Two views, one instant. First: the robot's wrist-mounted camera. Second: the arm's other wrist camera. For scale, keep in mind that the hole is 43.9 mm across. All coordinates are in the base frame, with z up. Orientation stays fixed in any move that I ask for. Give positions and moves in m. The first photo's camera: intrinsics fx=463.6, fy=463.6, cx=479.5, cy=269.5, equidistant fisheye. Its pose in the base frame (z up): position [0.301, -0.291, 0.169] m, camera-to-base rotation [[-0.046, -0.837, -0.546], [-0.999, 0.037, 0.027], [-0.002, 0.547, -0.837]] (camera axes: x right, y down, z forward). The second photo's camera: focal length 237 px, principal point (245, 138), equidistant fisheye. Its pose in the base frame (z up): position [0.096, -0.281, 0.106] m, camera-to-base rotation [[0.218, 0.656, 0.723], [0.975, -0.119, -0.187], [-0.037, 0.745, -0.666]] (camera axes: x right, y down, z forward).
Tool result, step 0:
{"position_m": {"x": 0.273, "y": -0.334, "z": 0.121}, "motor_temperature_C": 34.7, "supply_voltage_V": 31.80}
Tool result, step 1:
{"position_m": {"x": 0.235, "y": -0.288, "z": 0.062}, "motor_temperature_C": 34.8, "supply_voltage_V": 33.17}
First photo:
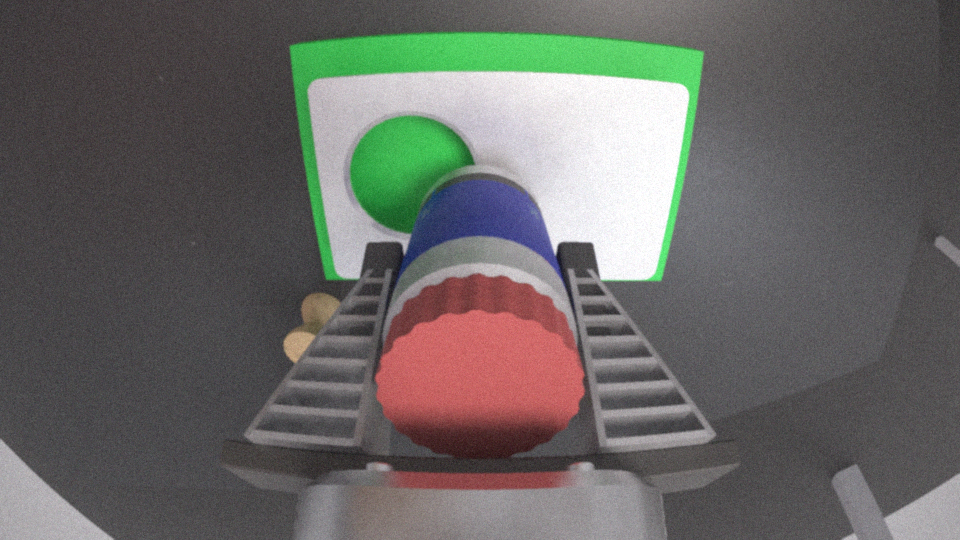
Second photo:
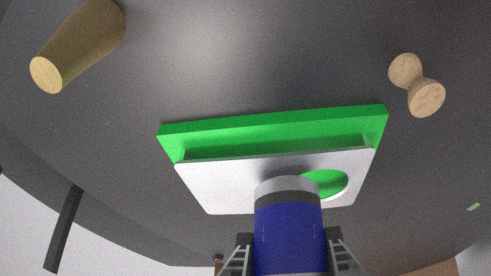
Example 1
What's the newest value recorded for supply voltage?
33.17 V

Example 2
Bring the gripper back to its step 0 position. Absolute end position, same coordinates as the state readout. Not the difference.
{"x": 0.273, "y": -0.334, "z": 0.121}
